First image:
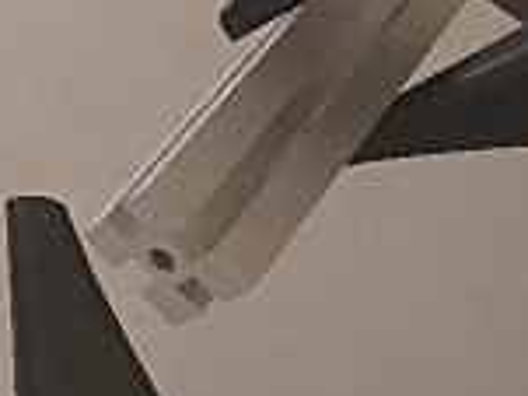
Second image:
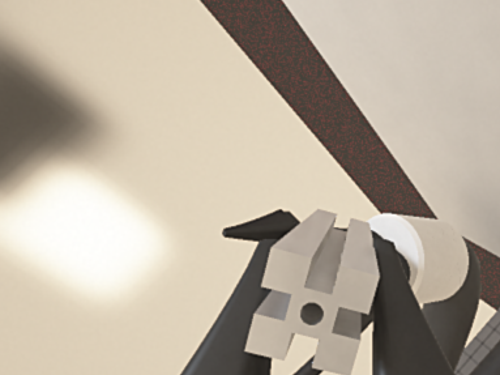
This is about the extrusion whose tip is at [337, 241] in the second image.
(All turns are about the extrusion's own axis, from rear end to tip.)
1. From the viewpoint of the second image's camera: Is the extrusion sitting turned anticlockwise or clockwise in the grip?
clockwise

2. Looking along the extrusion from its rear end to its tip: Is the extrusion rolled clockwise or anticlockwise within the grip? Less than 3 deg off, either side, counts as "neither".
clockwise

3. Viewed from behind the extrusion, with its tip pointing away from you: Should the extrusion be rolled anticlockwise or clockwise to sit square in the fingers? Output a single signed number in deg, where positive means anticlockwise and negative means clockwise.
16
